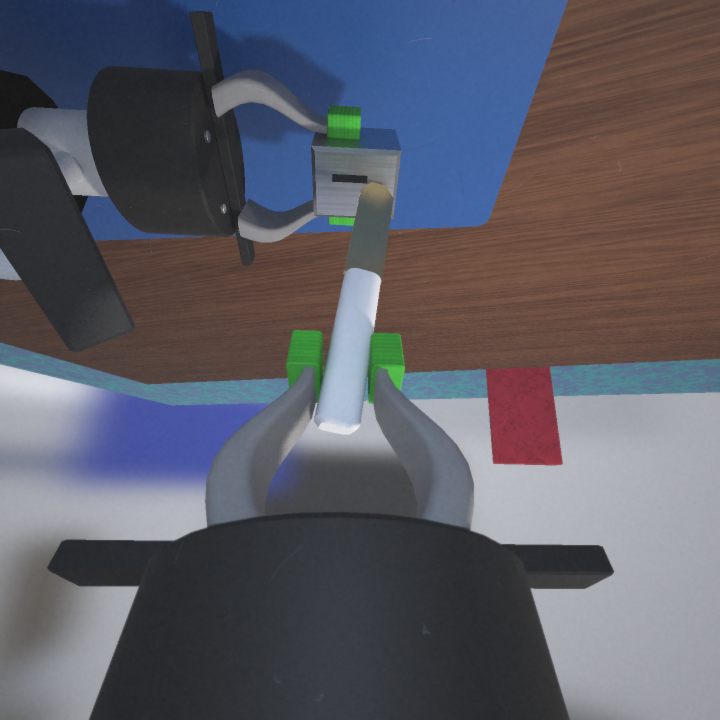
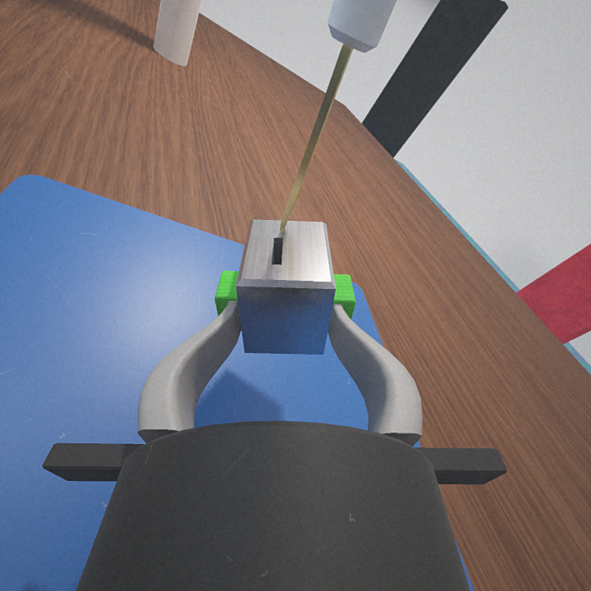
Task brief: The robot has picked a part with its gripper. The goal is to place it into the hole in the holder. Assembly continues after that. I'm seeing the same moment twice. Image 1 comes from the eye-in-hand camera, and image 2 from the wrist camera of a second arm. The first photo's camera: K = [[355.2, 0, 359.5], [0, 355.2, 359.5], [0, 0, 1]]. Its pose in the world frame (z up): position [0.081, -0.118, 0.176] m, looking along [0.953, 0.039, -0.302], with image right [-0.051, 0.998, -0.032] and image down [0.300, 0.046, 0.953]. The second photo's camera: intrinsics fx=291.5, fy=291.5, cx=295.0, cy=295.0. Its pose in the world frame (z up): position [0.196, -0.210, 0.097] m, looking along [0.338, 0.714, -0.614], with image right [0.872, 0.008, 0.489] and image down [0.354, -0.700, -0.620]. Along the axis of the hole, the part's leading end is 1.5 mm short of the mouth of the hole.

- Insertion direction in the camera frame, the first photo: [-0.01, -0.72, 0.70]
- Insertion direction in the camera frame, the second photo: [-0.04, 0.72, 0.69]
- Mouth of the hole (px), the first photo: (349, 178)
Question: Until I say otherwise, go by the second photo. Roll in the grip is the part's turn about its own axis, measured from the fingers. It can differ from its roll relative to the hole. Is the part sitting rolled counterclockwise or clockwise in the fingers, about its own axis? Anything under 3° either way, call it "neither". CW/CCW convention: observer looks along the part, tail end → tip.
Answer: Clockwise
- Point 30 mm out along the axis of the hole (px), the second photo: (277, 169)
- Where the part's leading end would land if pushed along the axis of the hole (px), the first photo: (378, 183)
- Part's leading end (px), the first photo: (378, 184)
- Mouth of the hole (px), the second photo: (277, 250)
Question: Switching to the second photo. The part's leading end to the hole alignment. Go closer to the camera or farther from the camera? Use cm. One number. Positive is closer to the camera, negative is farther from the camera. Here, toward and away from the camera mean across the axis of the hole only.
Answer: 1.4
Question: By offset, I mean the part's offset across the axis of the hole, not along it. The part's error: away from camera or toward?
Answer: Away from the camera.
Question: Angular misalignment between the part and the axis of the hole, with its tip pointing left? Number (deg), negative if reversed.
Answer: 15
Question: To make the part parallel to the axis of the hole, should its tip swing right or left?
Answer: Right
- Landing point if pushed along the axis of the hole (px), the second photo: (283, 230)
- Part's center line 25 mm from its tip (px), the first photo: (372, 218)
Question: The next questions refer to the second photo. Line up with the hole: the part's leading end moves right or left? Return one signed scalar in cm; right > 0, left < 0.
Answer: -0.2
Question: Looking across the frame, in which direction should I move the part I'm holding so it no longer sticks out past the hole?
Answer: To the left.
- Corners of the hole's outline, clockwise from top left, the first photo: (332, 174), (367, 175), (367, 183), (332, 181)
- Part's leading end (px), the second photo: (283, 226)
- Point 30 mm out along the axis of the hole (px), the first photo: (348, 203)
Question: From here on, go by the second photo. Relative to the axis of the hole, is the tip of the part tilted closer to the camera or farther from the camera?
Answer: Farther
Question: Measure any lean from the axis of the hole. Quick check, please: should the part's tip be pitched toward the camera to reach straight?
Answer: Yes
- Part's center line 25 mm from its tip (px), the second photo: (303, 171)
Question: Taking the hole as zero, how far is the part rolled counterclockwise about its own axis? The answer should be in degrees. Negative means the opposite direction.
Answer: -12
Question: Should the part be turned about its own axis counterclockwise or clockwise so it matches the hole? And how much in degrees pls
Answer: 12° counterclockwise
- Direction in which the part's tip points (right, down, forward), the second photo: [-0.31, 0.59, 0.74]
